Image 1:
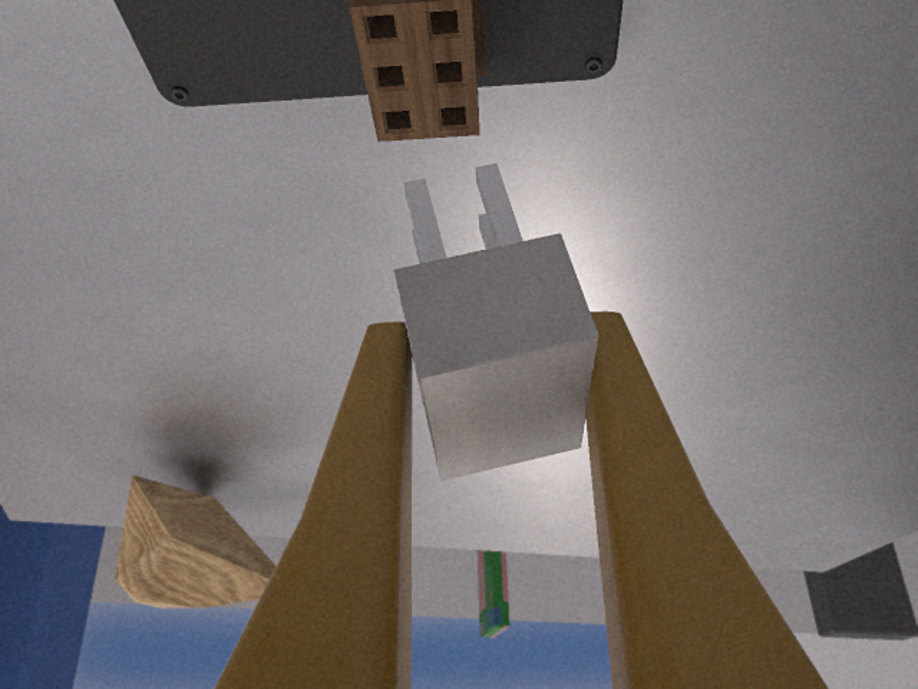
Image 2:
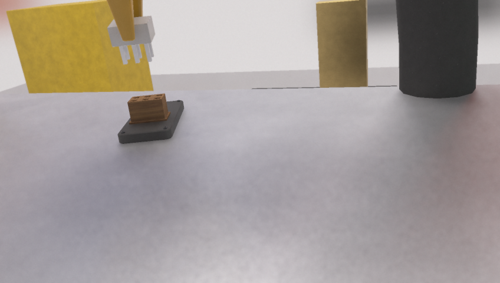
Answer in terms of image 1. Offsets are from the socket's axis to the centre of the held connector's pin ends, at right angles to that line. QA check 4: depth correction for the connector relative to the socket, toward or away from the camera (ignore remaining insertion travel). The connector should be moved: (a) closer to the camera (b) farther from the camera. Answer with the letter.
b
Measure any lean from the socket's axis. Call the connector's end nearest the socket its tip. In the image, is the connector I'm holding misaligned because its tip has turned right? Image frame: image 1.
No
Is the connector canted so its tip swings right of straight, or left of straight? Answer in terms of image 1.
Left
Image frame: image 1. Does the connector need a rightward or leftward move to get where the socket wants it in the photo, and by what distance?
Leftward, 6.5 mm
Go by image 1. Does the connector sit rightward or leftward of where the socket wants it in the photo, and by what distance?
Rightward, 6.5 mm
